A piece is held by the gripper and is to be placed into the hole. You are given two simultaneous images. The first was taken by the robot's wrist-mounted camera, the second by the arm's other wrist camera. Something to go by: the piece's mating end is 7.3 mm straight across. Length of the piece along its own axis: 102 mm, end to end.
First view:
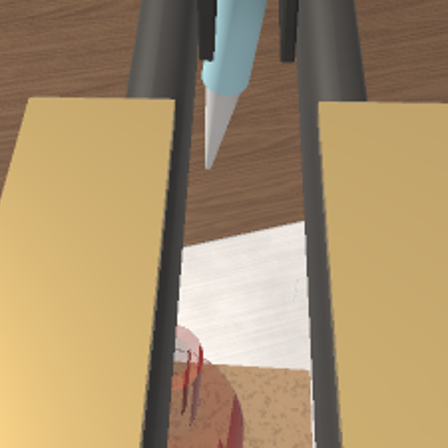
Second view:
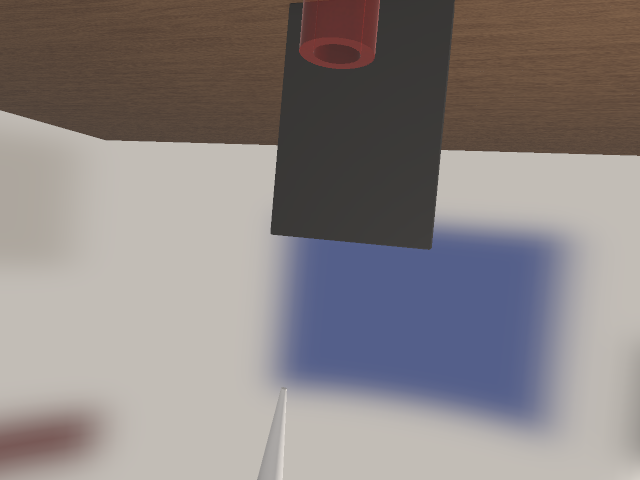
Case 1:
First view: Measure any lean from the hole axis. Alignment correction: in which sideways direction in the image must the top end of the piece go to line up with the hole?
Left

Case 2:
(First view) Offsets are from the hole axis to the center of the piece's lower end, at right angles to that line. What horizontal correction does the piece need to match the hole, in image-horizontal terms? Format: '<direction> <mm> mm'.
left 6.0 mm

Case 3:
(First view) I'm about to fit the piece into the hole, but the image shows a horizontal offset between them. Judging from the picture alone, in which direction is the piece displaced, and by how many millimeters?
Right, 6.0 mm.

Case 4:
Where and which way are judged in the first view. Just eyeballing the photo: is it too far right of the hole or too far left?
It's too far right.

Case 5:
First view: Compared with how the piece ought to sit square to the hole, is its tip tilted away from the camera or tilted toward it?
Away from the camera

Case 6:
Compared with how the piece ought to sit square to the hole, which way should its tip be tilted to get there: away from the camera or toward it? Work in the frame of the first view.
Toward it
